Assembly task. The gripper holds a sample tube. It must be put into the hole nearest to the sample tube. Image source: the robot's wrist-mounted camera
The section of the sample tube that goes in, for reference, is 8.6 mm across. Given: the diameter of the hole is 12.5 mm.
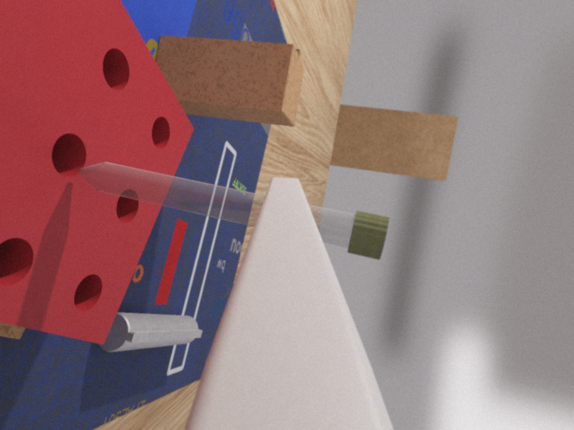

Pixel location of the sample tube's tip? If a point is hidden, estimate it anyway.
[81, 171]
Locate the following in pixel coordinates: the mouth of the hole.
[70, 155]
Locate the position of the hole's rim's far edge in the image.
[86, 158]
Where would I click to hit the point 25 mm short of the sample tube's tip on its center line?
[158, 188]
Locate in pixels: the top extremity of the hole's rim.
[72, 133]
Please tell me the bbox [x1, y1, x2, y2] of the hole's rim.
[51, 133, 86, 177]
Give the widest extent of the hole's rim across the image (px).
44 px
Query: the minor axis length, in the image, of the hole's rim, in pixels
34 px
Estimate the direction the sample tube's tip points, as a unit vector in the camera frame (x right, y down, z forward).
[-0.96, -0.21, 0.20]
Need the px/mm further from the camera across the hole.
2.8
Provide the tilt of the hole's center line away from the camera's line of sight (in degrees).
47°
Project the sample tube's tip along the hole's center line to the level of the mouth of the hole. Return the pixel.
[73, 170]
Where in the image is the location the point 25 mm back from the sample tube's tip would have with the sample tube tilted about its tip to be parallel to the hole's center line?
[157, 185]
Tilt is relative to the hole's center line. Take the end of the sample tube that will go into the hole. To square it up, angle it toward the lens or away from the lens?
Away from the lens
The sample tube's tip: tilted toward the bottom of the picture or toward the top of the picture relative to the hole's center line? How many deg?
up, 2°
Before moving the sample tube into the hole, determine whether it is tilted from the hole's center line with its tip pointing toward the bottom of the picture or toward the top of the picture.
up
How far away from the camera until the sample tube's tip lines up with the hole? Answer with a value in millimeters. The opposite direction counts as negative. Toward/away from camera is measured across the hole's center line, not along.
-2.2
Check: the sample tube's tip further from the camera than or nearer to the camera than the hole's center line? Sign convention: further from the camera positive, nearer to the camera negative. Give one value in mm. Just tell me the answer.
2.2
